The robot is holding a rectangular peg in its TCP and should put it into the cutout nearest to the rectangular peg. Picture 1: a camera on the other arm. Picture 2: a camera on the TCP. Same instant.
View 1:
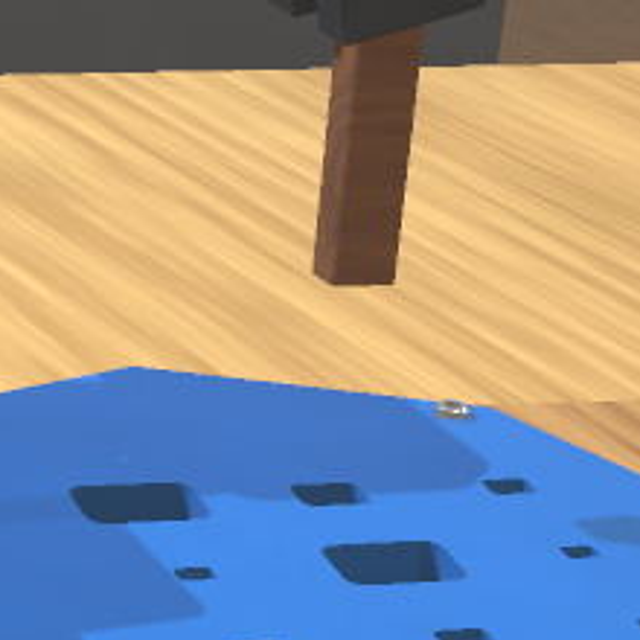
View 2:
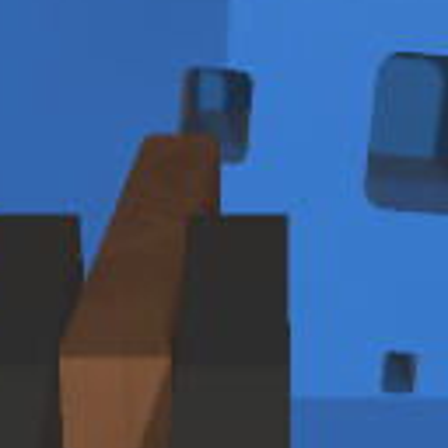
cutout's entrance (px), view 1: (330, 494)
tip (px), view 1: (353, 277)
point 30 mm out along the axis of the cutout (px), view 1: (360, 235)
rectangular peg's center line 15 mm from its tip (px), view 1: (368, 139)
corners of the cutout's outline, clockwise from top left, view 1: (286, 485), (354, 482), (374, 503), (305, 506)
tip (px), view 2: (180, 186)
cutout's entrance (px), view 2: (215, 116)
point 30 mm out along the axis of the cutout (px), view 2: (199, 215)
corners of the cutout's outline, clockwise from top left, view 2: (183, 65), (254, 71), (246, 165), (176, 159)
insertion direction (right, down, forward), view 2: [0.00, -0.36, 0.93]
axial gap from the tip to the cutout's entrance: 25 mm
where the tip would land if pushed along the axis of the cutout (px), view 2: (196, 109)
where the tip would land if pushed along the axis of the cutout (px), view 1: (328, 488)
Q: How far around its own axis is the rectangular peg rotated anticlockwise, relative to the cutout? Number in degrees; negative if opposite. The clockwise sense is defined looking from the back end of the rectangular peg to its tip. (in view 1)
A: 5.3
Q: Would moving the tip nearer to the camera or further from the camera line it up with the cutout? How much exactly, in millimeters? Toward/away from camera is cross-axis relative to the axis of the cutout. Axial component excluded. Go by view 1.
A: 2 mm nearer
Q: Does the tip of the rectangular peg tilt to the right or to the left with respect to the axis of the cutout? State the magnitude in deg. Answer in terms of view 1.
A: 0.4° right
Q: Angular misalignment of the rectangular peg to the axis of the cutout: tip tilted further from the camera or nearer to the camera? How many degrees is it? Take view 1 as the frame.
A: 1.3° nearer
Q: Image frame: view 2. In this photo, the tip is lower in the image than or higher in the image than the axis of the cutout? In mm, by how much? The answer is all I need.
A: 1 mm higher
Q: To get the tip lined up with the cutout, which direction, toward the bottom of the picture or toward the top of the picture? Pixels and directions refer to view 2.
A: down
